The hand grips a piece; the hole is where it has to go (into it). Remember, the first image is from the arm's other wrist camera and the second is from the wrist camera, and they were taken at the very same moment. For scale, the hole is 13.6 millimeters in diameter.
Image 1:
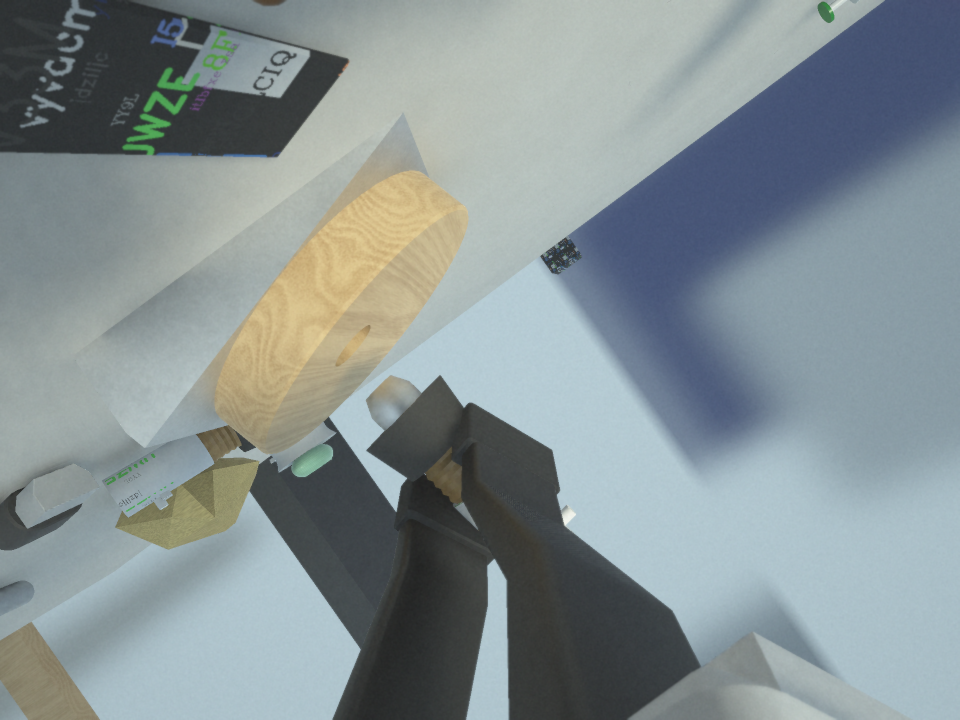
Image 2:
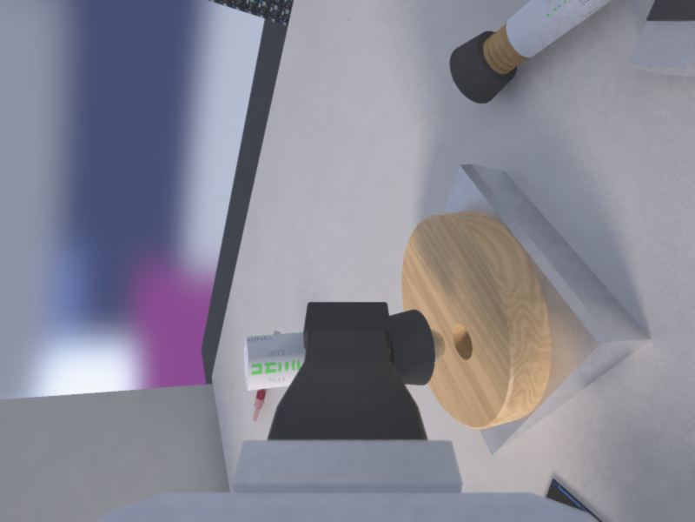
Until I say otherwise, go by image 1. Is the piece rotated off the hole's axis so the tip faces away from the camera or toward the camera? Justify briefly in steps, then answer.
If it were straight, the piece would be seen about 83° from end-on
It's seen about 87° from end-on
Its tail end leans 87 - 83 = 4° away from the camera, so its tip points toward the camera
Final answer: Toward
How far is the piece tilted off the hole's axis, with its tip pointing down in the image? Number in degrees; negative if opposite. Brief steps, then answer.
Tip at [378, 387]
20 mm back along its center line: [434, 442]
If it were straight, that would be at [439, 436]
The difference has a component of 7.6 px down in the image
At about 3.98 px/mm, that's 7.6 / 3.98 = 1.9 mm
Its tail end leans asin(1.9 / 20) = 5° that way, so its tip points up in the image
Final answer: -5
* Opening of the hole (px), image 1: [353, 345]
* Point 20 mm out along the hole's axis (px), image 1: [414, 394]
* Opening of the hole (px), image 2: [462, 342]
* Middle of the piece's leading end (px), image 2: [438, 344]
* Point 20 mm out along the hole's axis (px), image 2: [414, 352]
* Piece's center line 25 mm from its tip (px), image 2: [374, 350]
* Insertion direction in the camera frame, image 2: [0.95, -0.14, 0.27]
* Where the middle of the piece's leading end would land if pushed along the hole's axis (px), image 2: [467, 338]
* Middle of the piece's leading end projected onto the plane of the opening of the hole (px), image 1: [342, 358]
